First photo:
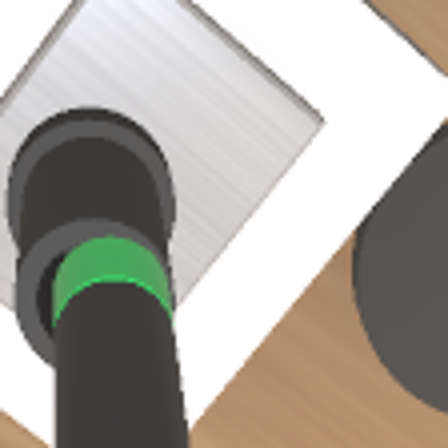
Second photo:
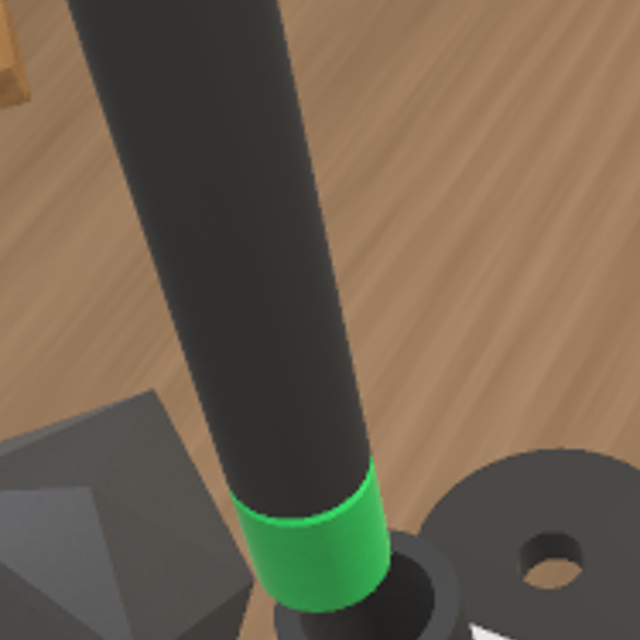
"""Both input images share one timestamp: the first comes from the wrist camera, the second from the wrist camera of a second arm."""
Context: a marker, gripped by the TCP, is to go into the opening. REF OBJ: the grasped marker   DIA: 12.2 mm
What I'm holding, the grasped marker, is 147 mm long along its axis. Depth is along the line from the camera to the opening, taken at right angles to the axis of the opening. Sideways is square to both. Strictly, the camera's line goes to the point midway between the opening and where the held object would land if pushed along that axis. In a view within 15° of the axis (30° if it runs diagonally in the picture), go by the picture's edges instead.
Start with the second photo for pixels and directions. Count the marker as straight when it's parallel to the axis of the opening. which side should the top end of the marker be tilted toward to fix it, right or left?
left

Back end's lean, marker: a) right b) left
a

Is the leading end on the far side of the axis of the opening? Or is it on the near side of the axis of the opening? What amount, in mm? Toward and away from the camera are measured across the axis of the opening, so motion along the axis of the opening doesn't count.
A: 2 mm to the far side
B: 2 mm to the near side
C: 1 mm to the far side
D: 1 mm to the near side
A

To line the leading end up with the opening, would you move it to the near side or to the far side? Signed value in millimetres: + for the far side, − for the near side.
-2

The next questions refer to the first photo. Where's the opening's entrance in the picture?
[95, 301]

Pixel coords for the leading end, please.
[111, 291]

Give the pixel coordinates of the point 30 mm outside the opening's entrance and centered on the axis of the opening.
[98, 384]

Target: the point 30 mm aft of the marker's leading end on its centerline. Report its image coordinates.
[118, 396]

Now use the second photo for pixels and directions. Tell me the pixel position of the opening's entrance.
[367, 604]

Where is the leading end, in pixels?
[325, 562]

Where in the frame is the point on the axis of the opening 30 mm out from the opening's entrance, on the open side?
[290, 397]

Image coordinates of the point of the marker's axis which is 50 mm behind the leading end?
[206, 120]

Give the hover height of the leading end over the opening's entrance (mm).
6 mm

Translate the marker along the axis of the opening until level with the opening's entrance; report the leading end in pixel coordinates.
[338, 596]

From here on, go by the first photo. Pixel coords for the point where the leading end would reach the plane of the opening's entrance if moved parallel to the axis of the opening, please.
[110, 277]

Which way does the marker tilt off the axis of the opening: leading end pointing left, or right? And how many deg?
left, 0.2 deg
